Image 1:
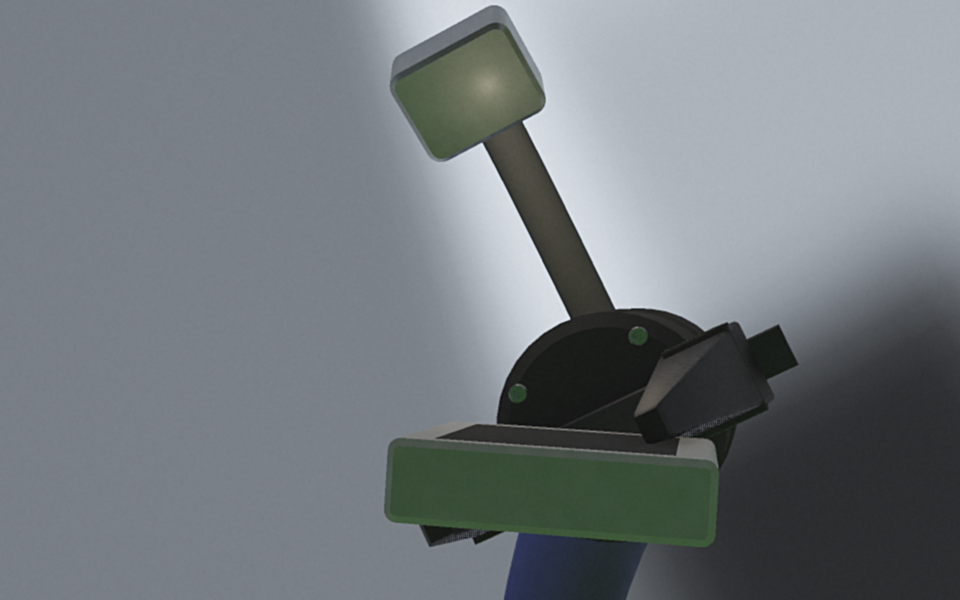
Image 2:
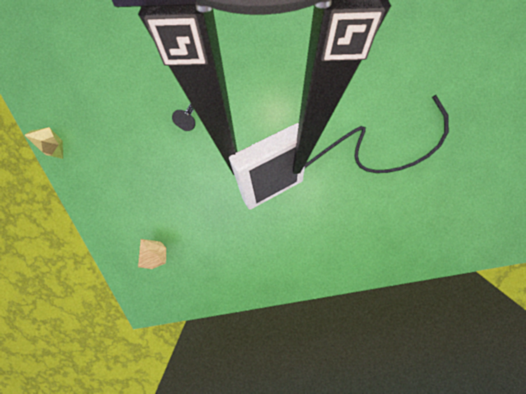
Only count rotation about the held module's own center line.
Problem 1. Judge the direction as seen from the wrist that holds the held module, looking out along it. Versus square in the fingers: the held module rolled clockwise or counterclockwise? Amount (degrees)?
Counterclockwise, 29 deg
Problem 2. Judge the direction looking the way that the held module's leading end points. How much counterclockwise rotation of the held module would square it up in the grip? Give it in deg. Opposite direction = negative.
-29
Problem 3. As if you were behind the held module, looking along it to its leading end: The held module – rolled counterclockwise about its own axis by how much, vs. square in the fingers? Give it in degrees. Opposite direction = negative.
29
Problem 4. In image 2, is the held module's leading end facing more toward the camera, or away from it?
Away
